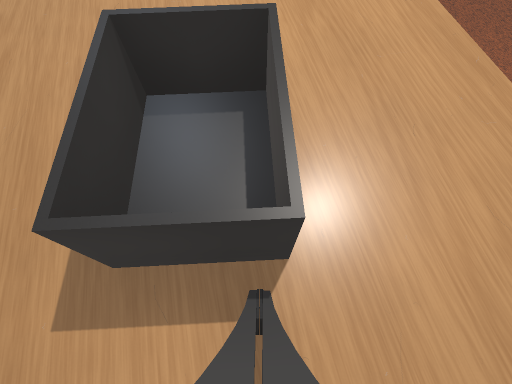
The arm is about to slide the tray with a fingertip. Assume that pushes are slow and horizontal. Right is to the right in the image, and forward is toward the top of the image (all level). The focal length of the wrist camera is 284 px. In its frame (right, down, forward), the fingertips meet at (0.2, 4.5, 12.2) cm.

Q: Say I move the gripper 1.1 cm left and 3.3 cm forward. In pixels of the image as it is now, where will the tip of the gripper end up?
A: (236, 224)

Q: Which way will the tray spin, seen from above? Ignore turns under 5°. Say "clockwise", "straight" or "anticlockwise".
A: straight
